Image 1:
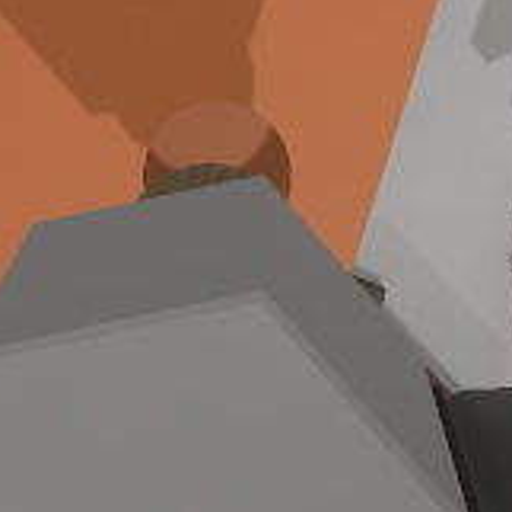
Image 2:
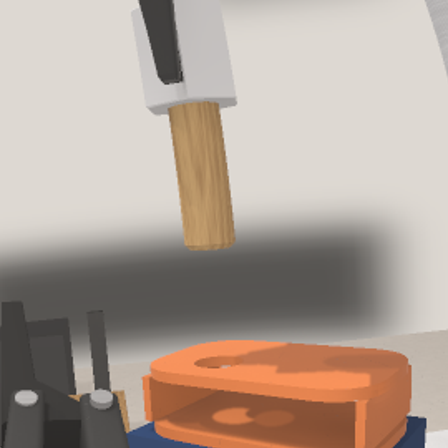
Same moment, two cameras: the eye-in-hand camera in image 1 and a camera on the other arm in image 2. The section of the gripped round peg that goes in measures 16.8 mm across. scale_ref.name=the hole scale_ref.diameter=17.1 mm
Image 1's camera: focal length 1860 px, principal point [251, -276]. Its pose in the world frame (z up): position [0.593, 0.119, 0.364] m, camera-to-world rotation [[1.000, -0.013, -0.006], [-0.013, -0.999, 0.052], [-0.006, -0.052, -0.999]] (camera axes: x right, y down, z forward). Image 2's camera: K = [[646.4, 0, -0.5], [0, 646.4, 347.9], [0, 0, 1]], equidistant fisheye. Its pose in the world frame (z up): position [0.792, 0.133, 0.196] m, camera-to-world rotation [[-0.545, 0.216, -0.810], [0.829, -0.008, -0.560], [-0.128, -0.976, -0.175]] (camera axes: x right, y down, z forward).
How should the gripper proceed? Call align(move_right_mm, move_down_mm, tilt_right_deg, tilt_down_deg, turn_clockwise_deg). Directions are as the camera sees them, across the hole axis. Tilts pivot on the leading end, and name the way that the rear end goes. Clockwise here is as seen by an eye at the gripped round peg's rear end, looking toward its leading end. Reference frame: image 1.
align(-0.1, 0.1, 0, 0, 0)
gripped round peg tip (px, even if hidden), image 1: [209, 249]
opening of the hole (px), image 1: [217, 175]
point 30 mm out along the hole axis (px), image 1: [210, 233]
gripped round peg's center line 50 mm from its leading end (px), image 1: [187, 416]
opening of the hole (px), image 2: [219, 361]
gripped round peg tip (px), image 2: [210, 248]
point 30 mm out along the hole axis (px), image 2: [212, 271]
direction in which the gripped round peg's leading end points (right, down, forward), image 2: [0.13, 0.98, 0.17]
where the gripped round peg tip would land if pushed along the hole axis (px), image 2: [219, 361]
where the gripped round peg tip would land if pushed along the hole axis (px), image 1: [218, 174]
